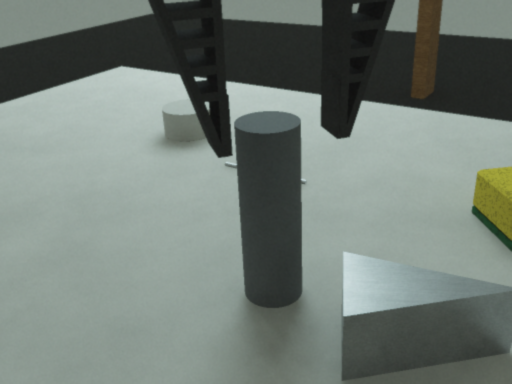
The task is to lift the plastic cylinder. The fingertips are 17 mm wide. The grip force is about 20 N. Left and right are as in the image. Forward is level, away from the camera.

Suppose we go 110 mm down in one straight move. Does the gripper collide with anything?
Yes.
